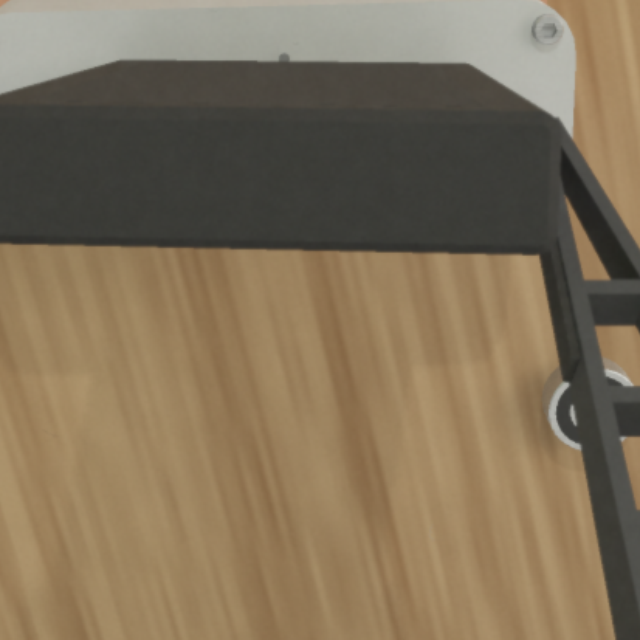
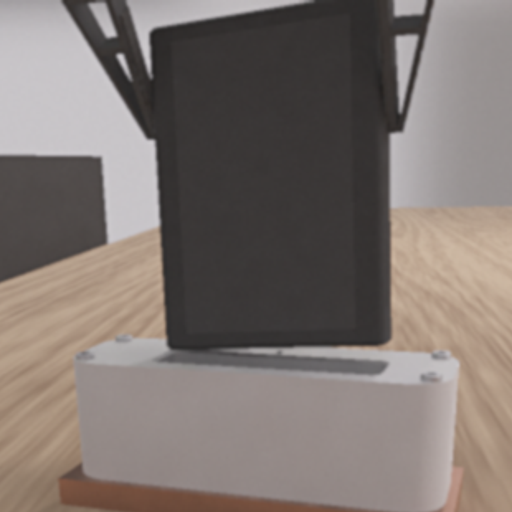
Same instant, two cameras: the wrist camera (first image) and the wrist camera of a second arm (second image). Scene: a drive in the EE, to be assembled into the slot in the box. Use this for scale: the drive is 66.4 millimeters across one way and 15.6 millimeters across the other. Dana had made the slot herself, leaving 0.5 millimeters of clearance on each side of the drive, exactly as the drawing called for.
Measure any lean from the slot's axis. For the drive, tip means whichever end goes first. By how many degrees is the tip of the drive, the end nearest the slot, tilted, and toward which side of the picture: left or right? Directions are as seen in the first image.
4° to the right
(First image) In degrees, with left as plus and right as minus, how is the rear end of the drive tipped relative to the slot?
+4°
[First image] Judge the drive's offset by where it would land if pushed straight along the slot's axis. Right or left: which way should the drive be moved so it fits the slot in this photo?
left
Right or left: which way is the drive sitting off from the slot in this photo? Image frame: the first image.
right
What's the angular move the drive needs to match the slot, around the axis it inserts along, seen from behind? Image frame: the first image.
2 degrees counterclockwise
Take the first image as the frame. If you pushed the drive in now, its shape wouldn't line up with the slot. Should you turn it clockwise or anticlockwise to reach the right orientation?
Turn it anticlockwise.
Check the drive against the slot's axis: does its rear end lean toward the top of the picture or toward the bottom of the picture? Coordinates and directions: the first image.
up
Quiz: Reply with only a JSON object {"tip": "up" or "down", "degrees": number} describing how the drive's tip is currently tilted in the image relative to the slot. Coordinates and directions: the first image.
{"tip": "down", "degrees": 8}
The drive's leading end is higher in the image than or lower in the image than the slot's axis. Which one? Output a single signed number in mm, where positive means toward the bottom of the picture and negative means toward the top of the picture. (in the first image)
-4.3
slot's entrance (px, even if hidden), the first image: (285,121)
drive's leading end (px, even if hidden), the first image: (292,103)
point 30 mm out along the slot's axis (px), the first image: (288,167)
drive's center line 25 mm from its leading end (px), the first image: (283,117)
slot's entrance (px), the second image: (268,361)
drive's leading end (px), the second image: (276,347)
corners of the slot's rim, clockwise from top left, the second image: (151,361), (173,349), (388,361), (378,375)
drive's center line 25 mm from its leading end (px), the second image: (273,260)
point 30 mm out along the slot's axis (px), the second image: (267,256)
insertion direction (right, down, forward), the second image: [0.02, 0.94, 0.33]
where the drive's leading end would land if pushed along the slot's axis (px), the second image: (276,358)
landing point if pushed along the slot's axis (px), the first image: (291,99)
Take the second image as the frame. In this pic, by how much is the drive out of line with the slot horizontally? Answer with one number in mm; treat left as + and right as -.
-2.4 mm
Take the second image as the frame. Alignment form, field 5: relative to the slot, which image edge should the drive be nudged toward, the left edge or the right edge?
Left edge
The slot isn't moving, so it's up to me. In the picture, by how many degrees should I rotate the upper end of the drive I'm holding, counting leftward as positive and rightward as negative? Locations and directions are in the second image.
-2°
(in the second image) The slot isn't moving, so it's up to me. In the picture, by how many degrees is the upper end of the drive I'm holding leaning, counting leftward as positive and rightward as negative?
2°
